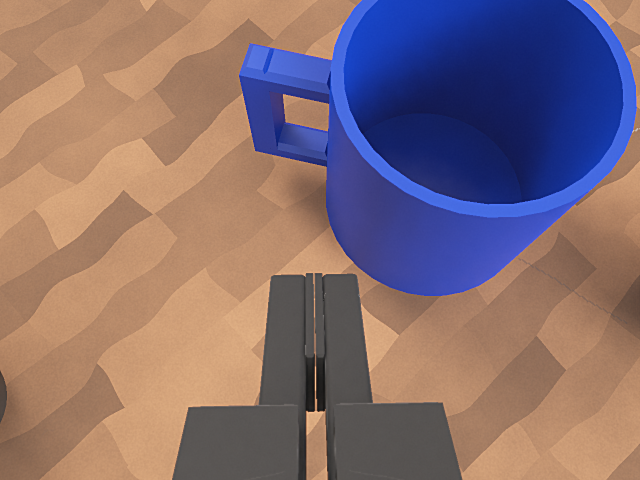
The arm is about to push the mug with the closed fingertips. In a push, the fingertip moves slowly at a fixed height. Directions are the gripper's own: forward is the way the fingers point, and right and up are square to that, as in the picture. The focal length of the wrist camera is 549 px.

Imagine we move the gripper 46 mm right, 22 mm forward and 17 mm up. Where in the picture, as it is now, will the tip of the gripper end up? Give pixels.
(480, 197)

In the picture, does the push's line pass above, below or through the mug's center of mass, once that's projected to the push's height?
Below it

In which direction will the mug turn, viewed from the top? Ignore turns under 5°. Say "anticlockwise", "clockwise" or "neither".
anticlockwise
